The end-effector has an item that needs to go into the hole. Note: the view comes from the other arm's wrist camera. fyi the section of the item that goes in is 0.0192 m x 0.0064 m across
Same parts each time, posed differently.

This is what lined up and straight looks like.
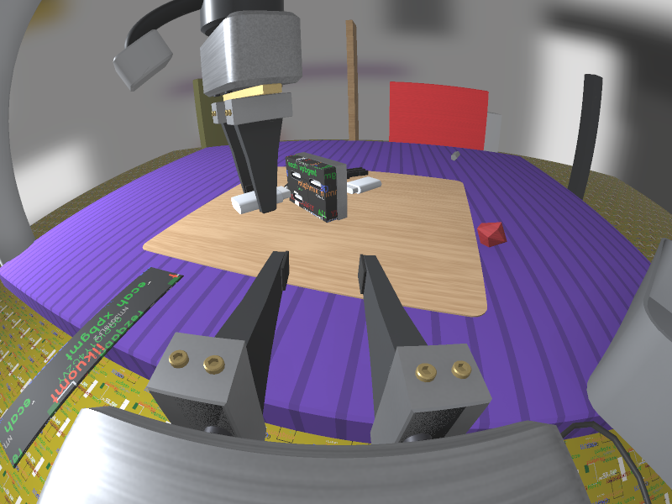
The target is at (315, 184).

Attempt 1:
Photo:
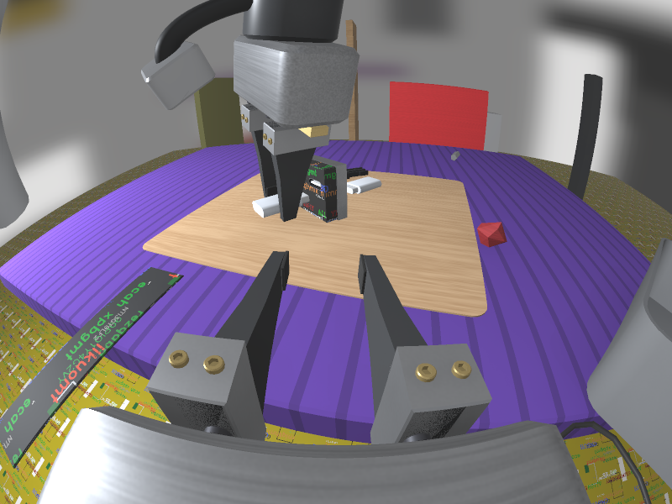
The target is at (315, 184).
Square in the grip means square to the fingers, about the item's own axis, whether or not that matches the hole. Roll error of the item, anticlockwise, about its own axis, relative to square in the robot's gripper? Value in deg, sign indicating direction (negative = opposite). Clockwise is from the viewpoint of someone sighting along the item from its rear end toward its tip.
17
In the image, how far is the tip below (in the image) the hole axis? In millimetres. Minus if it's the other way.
8
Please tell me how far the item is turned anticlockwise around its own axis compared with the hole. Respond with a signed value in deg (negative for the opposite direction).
-1
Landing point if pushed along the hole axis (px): (313, 193)
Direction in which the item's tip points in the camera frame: [0.81, -0.33, 0.48]

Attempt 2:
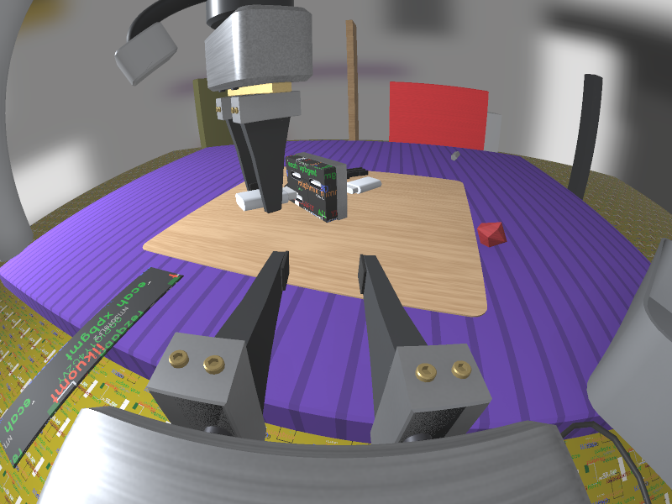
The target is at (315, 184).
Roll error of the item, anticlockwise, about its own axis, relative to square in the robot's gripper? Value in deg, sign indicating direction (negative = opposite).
2
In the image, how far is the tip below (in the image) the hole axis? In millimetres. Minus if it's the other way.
2
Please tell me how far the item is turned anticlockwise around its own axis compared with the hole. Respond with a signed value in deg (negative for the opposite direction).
0
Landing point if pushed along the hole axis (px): (318, 185)
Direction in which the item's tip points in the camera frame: [0.83, -0.24, 0.50]

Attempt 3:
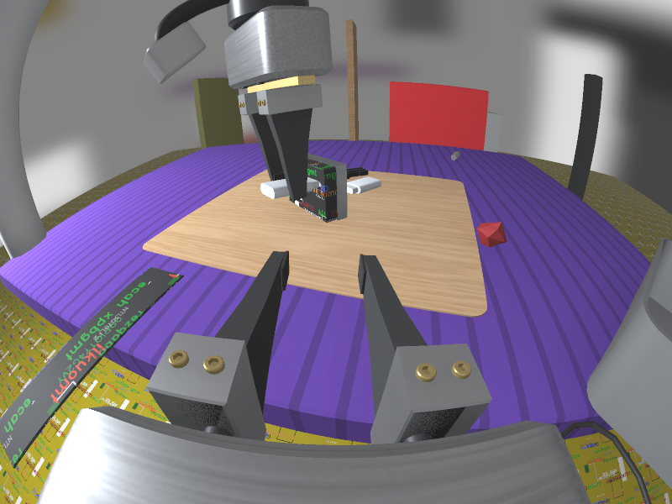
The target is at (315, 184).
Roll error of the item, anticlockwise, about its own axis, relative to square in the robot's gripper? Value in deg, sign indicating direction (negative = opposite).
0
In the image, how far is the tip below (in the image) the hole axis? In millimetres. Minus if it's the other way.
-2
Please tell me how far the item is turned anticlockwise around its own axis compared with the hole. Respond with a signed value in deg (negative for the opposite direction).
0
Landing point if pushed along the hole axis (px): (315, 181)
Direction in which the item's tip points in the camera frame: [0.78, -0.27, 0.56]

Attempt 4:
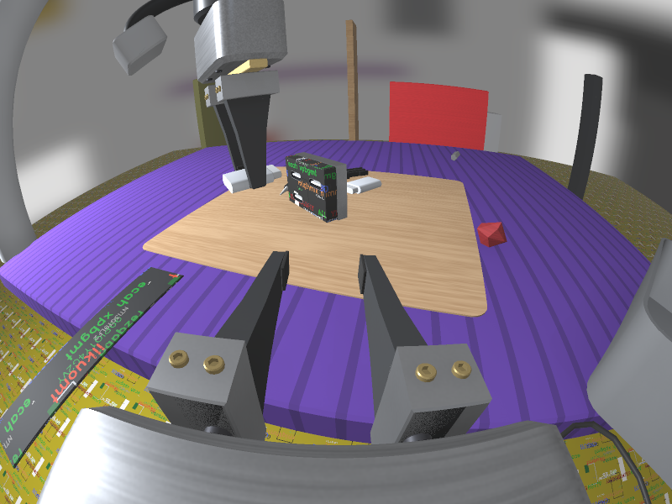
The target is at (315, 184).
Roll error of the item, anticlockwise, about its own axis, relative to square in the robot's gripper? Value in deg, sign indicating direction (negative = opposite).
-14
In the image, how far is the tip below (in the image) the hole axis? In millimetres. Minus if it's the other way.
-19
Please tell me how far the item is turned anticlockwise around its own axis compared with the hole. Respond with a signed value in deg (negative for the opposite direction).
-11
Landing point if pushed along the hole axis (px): (306, 164)
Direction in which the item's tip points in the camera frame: [0.79, -0.34, 0.51]
